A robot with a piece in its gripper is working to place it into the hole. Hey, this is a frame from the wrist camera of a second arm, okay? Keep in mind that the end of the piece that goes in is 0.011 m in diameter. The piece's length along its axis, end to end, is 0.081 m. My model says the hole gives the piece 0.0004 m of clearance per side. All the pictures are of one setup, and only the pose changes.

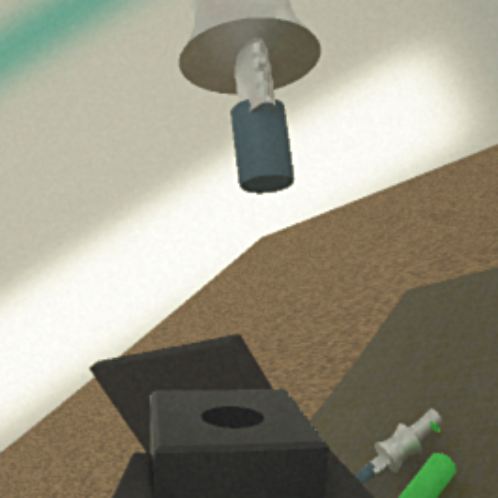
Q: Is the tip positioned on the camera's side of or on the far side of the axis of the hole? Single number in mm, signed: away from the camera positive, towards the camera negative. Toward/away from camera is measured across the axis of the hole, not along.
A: 9.9

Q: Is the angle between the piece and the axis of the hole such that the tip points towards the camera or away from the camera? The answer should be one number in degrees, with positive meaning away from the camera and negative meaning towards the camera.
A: -19

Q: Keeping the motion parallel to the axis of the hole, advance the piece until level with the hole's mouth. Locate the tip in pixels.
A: (260, 400)

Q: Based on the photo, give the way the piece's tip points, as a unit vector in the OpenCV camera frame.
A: [0.05, 0.97, -0.24]

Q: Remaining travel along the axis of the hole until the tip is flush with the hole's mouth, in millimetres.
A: 42.7 mm

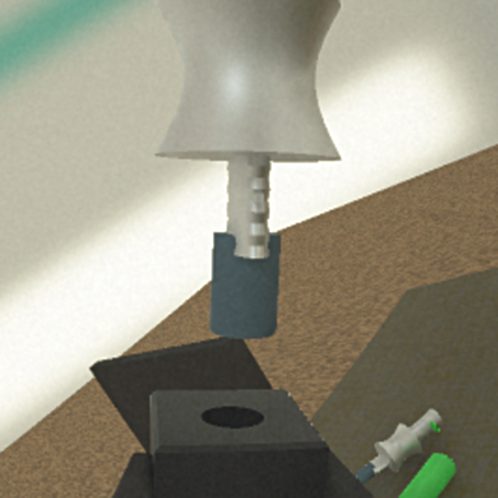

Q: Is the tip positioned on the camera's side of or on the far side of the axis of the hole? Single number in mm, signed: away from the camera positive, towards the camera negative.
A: -9.0

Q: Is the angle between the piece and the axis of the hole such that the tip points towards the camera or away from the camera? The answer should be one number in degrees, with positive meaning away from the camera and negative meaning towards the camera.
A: 1

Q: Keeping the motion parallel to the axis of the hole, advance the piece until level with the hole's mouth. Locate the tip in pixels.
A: (238, 435)

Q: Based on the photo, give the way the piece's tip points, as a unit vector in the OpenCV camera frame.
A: [-0.02, 0.99, 0.11]

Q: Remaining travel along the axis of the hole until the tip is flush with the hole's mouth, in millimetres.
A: 18.3 mm

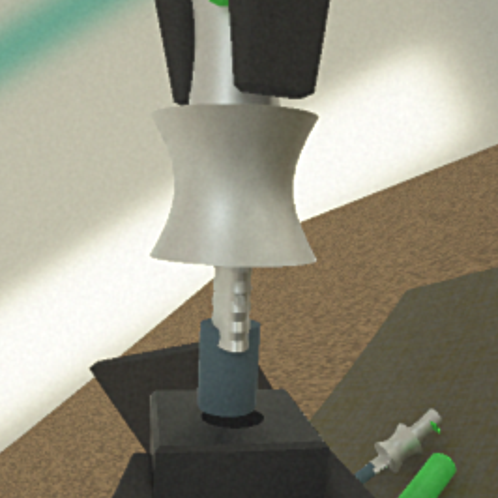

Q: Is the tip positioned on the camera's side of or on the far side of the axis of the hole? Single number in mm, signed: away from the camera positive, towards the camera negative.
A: 1.7

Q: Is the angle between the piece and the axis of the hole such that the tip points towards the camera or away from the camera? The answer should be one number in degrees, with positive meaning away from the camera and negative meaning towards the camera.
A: 1

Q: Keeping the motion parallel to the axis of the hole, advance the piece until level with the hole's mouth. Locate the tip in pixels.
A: (226, 413)

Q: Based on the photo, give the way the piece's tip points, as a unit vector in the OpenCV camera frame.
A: [-0.01, 0.99, 0.11]

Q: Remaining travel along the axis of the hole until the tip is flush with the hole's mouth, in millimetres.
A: 1.4 mm

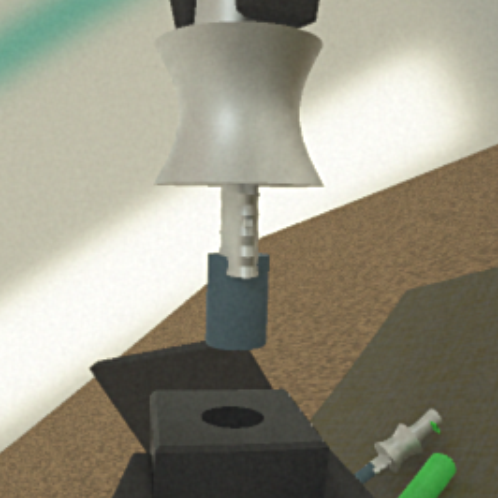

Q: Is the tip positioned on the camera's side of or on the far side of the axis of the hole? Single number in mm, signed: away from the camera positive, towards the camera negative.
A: 0.0

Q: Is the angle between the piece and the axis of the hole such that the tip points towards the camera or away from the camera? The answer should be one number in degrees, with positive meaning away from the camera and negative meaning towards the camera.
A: 0

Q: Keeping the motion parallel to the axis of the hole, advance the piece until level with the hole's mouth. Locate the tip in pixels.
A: (232, 416)

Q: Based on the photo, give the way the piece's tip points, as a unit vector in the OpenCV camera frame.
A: [-0.01, 1.00, 0.09]

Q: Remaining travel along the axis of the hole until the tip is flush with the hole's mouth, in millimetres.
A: 14.1 mm

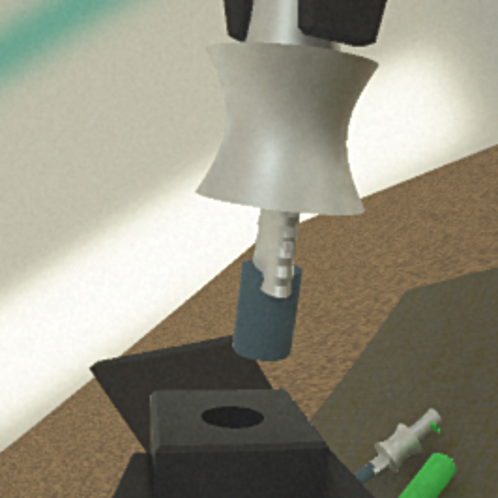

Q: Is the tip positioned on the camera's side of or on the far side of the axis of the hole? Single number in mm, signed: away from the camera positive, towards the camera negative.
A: 3.7

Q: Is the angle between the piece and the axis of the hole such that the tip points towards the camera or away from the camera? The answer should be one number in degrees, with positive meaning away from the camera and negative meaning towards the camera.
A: 7

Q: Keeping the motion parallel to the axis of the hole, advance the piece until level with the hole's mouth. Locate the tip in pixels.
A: (258, 411)

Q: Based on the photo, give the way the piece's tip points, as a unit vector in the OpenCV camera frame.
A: [-0.07, 0.97, 0.23]

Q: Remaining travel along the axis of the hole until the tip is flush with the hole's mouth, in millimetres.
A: 12.0 mm

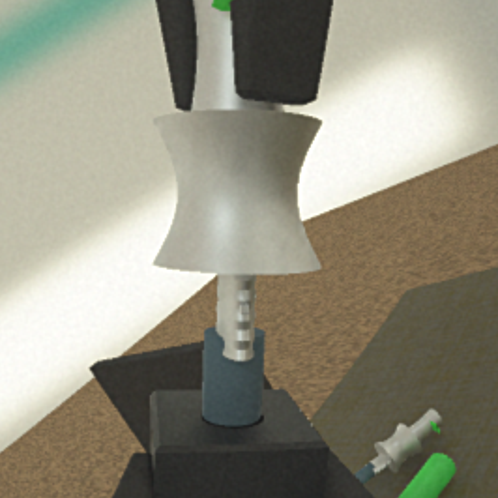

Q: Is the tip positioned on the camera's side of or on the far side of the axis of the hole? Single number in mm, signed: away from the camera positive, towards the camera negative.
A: 0.1

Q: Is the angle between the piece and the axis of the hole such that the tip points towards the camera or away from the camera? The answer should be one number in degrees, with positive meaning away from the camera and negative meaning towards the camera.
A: 0

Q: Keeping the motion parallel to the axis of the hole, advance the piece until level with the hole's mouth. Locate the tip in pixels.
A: (231, 416)

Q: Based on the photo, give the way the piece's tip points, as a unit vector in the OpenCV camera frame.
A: [-0.01, 1.00, 0.09]

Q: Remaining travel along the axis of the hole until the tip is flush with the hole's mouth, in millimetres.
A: 0.1 mm

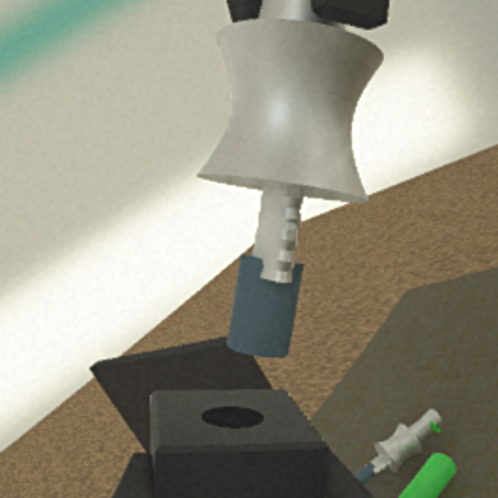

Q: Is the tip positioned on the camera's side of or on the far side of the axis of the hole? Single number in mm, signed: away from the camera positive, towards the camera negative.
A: -3.2

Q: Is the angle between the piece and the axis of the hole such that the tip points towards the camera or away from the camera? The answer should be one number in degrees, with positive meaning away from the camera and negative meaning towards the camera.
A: -2

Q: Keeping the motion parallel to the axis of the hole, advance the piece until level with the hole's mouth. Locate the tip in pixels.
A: (253, 423)

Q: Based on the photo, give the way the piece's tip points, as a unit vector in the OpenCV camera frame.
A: [-0.14, 0.99, 0.08]

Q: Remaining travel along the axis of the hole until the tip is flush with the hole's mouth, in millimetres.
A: 13.8 mm
